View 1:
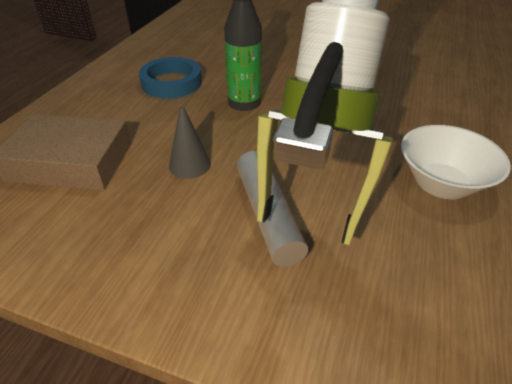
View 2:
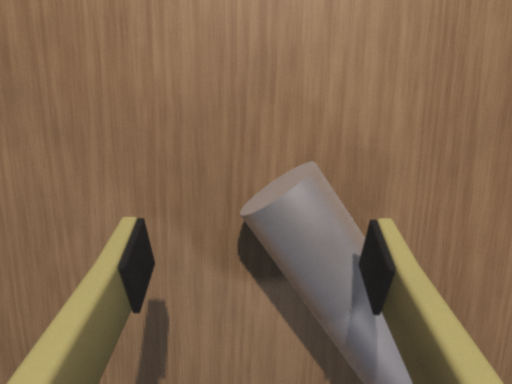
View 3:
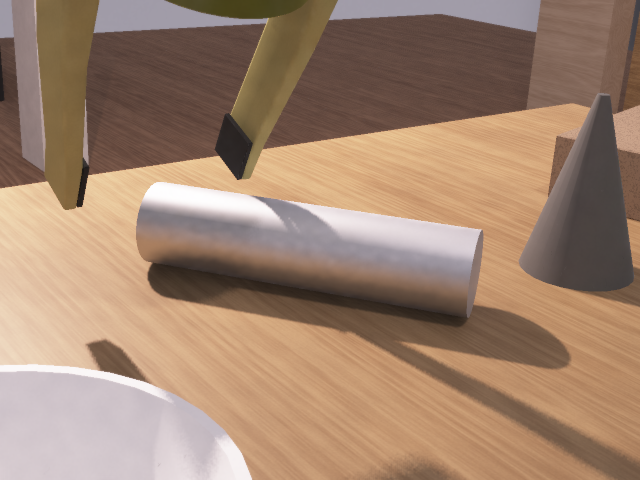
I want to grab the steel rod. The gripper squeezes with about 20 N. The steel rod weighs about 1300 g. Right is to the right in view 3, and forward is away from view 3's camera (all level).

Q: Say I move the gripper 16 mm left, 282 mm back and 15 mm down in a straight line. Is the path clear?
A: No.
